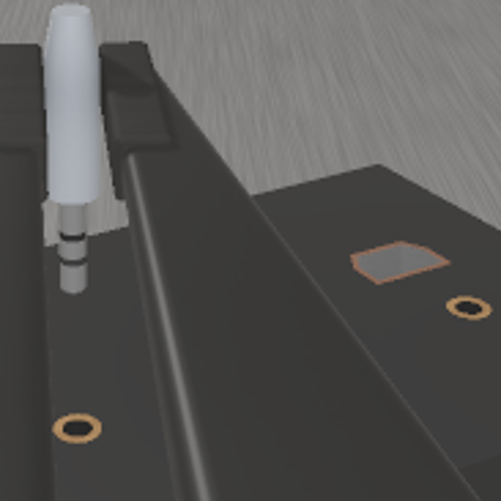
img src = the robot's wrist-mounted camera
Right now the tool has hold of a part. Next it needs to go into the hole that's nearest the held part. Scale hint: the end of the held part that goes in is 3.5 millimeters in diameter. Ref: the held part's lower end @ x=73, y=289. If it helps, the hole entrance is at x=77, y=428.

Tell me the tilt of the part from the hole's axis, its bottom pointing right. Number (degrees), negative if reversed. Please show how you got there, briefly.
Bottom at x=73, y=289
30 mm back along its center line: x=71, y=75
If it were straight, that would be at x=65, y=72
The difference has a component of 5.9 px right
At about 7.92 px/mm, that's 5.9 / 7.92 = 0.7 mm
Its upper end leans asin(0.7 / 30) = 1° that way, so its bottom points left
=> -1

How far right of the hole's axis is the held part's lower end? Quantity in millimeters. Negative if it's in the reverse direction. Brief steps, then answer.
Bottom at x=73, y=289, hole at x=77, y=428
Gap along the axis ≈ 19.2 mm
Pushed straight in, it lands at x=77, y=420
Its miss has a component of 0.6 px right
Scale that way ≈ 7.5 px/mm
Offset = 0.6 / 7.5 = 0.1 mm
=> 0.1

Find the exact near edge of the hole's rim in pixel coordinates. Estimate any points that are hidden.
x=77, y=437

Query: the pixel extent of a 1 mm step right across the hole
7.5
